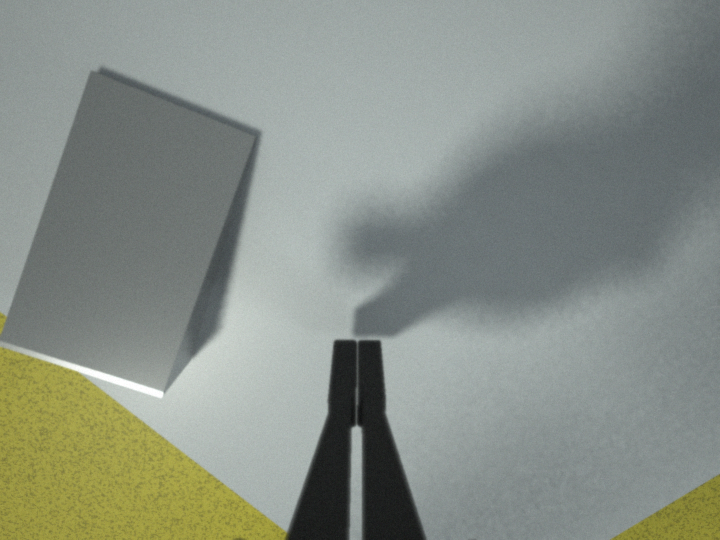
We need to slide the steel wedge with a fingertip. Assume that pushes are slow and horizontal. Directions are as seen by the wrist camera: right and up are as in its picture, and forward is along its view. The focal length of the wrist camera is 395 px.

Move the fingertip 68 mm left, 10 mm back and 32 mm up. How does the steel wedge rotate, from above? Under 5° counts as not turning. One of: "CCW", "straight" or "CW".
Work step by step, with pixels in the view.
The push goes from (357, 352) to (145, 260).
In the view, it goes mostly left.
The center of mass is at (129, 267). Projected to the push's height, it's at (123, 270).
The push's line passes above the center of mass.
Pushing left, above the center of mass, turns it counterclockwise.
Answer: CCW
